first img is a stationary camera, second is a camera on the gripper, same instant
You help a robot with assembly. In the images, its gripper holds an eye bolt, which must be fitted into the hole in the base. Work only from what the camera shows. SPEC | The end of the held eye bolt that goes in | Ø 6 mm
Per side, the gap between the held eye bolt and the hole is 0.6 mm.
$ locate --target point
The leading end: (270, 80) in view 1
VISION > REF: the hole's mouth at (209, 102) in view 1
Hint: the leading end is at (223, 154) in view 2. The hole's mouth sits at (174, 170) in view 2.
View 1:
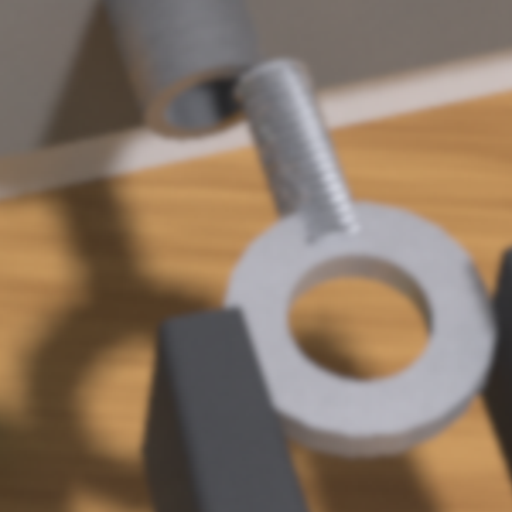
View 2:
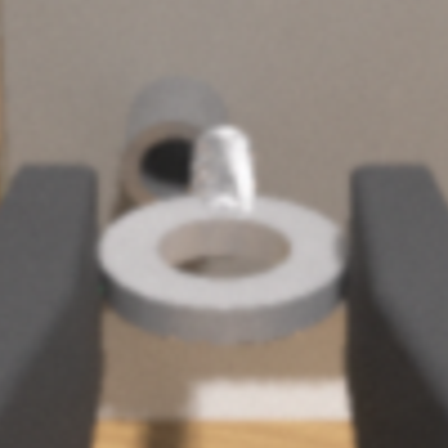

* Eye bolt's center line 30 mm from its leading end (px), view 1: (384, 406)
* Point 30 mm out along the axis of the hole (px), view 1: (320, 429)
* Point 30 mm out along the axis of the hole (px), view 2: (163, 324)
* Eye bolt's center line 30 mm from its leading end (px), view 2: (223, 307)
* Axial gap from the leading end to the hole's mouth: 0 mm
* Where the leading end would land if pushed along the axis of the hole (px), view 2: (223, 154)
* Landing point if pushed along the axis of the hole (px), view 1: (270, 78)
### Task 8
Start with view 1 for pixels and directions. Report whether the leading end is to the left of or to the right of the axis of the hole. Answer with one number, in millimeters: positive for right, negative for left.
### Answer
5
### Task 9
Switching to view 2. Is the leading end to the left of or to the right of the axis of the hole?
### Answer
Right
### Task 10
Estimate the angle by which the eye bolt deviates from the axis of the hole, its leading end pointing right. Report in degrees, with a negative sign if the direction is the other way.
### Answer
0
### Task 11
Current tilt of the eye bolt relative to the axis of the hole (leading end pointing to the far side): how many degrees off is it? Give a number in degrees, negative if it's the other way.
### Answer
0
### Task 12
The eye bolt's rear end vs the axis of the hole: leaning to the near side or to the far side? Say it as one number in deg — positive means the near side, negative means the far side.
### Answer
0
